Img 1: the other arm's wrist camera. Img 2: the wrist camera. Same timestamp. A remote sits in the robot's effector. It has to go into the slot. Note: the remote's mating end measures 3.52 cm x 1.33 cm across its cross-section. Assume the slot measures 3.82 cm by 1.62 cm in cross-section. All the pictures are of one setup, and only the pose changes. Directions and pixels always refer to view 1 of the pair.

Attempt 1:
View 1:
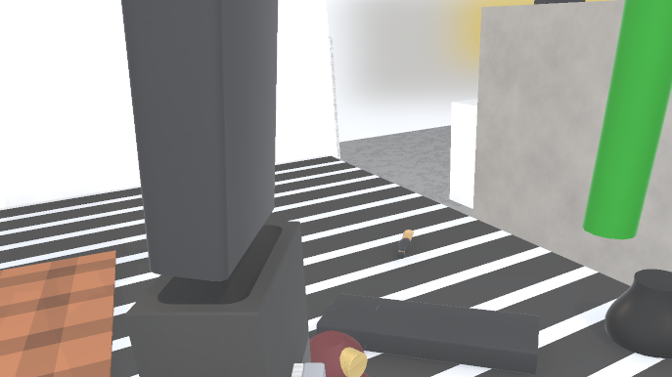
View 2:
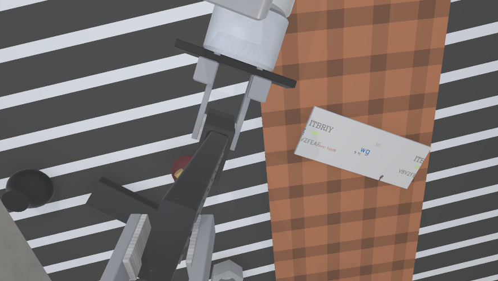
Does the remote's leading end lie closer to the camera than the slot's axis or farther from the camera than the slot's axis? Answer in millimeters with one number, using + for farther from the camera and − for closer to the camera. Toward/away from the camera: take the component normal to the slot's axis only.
-2.3

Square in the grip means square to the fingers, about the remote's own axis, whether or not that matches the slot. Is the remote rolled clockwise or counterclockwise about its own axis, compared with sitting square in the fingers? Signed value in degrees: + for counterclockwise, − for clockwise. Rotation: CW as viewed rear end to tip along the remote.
-22

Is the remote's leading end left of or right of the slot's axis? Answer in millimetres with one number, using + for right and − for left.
-0.8
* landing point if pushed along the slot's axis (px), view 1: (225, 263)
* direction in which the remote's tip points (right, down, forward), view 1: [-0.12, 0.88, 0.46]

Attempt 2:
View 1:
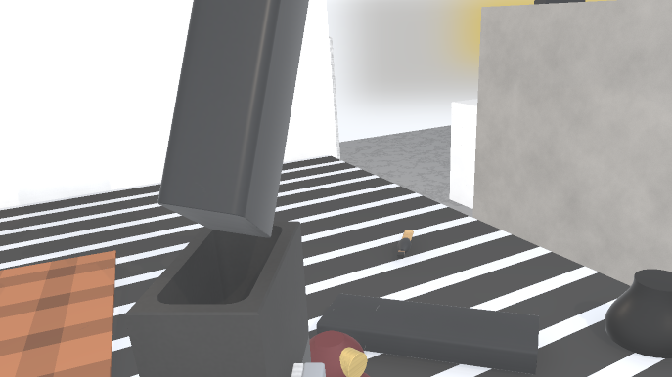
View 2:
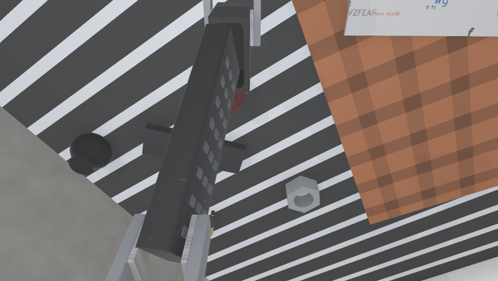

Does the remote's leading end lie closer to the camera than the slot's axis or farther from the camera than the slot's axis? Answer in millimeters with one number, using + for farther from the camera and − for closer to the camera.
-7.3

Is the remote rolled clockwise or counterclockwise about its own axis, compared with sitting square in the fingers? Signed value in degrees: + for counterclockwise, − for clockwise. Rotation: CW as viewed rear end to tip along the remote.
+6

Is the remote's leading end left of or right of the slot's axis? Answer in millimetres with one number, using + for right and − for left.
0.0
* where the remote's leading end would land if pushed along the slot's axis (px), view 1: (230, 273)
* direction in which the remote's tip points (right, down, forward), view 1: [-0.14, 0.99, -0.06]
